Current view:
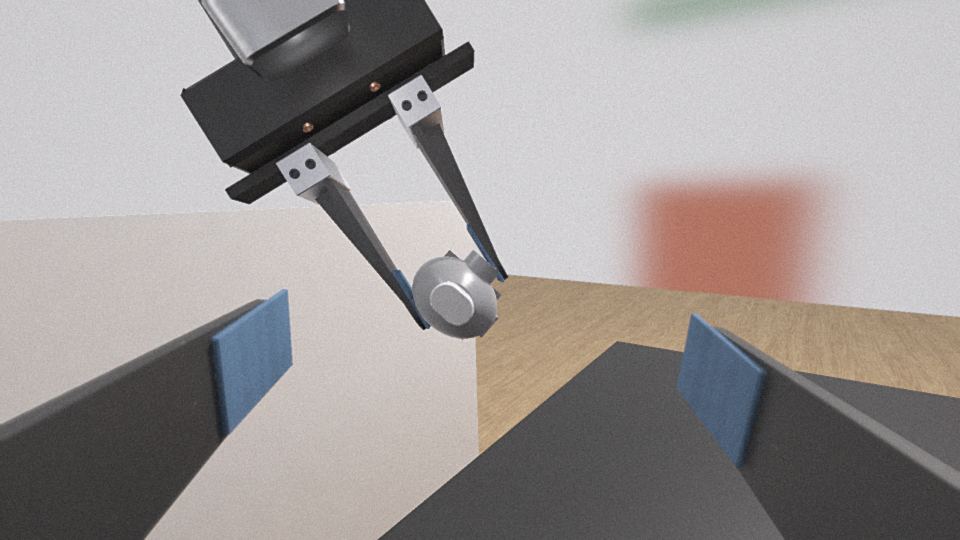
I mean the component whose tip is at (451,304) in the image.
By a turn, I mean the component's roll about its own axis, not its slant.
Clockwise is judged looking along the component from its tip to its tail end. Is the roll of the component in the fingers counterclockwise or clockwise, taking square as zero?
Counterclockwise
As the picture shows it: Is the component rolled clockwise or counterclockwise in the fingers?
Counterclockwise
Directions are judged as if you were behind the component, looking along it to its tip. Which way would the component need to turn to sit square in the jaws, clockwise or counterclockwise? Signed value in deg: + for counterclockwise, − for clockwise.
17
